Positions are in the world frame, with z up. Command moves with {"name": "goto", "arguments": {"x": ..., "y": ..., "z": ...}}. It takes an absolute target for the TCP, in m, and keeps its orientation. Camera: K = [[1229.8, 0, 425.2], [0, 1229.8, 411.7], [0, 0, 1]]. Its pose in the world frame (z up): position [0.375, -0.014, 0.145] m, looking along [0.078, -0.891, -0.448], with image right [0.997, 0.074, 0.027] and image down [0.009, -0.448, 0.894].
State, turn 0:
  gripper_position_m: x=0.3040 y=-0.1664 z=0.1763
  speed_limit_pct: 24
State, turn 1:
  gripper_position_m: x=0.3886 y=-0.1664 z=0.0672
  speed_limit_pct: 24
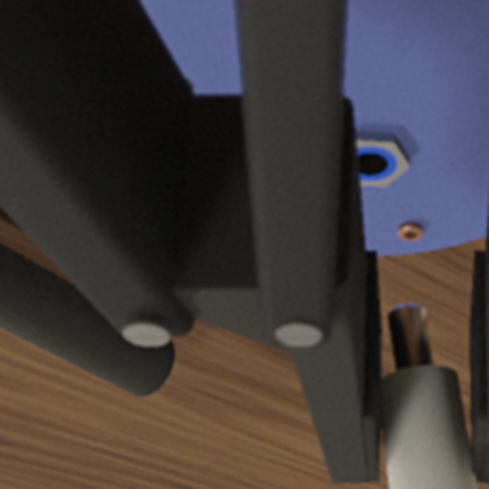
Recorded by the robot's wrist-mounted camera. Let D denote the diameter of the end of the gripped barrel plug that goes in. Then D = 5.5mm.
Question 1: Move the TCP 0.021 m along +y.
{"name": "goto", "arguments": {"x": 0.3886, "y": -0.1454, "z": 0.0672}}

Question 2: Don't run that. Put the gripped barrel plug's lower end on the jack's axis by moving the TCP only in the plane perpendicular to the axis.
{"name": "goto", "arguments": {"x": 0.3843, "y": -0.1804, "z": 0.0672}}

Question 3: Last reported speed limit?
24%
